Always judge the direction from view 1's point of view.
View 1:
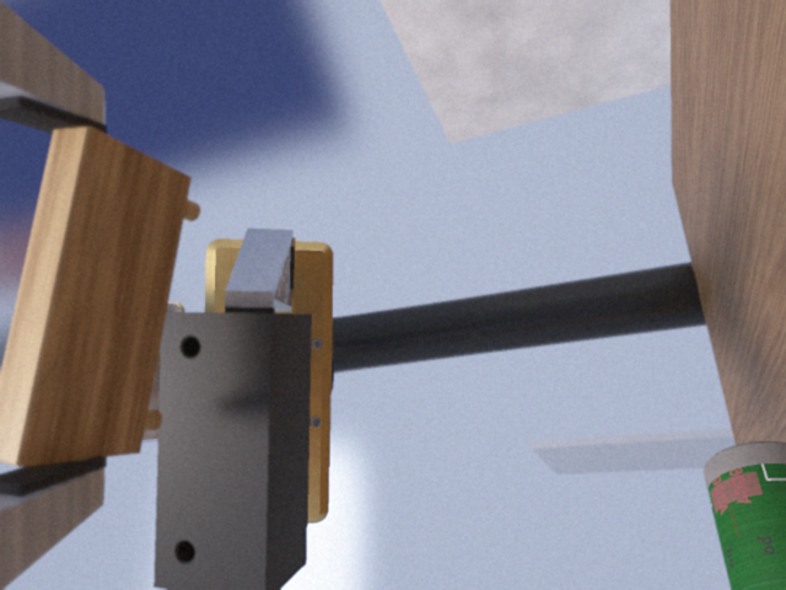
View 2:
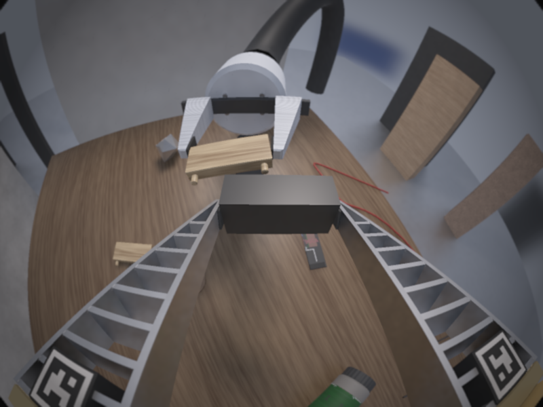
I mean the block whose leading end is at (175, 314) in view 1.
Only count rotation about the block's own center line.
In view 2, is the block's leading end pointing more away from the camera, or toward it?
toward

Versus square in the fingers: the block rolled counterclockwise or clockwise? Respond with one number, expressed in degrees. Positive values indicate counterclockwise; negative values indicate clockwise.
-5
